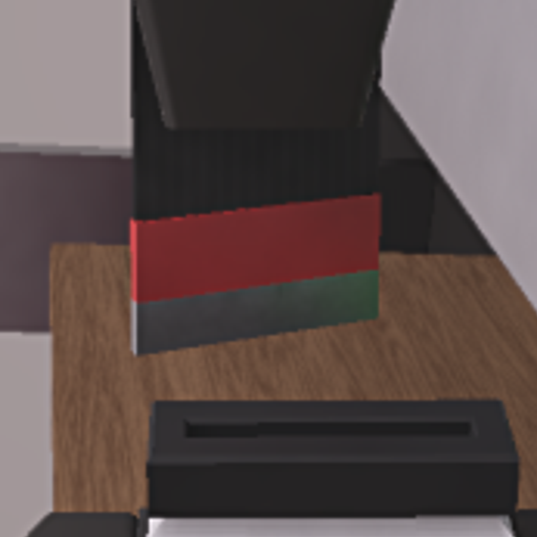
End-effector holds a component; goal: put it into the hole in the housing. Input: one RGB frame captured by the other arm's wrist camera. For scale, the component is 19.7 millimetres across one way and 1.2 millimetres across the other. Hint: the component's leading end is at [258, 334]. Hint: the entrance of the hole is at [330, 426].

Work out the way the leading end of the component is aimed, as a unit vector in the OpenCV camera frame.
[0.00, 0.98, 0.17]
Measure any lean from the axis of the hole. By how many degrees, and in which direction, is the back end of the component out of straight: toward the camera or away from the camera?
10°, away from the camera
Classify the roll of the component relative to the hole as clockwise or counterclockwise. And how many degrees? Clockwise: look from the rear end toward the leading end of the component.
22° counterclockwise
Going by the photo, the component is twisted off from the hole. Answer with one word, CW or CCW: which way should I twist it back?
CW
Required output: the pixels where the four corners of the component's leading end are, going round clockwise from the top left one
[131, 350], [370, 313], [377, 318], [137, 356]
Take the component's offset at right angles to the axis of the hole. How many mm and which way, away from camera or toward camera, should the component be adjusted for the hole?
6.8 mm toward the camera.
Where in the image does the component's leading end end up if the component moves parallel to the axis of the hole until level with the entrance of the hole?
[257, 373]
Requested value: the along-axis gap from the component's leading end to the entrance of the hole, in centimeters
0.34
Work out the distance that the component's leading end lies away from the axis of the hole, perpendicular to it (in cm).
0.87
